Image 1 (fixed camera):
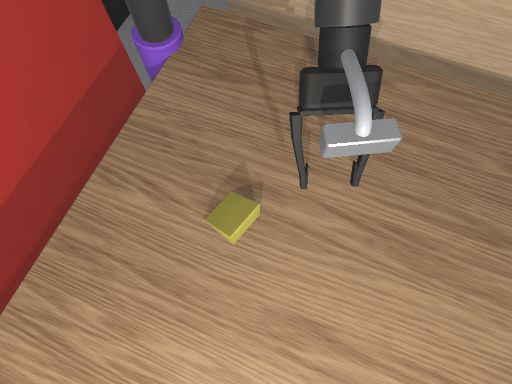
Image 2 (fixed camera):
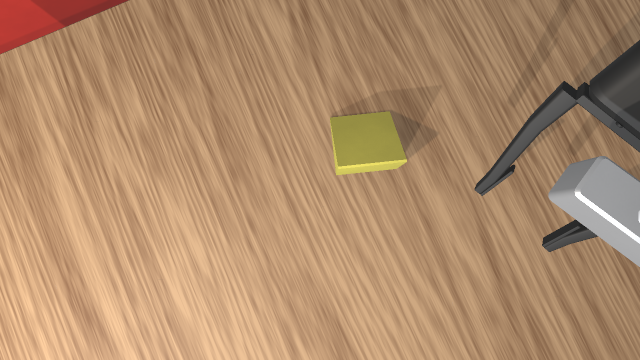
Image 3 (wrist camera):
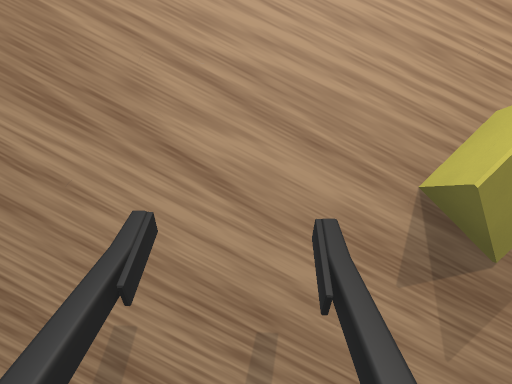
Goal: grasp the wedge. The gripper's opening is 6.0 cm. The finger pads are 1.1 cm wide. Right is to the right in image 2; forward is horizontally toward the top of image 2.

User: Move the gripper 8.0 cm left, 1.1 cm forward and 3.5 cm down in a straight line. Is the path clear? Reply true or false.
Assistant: false
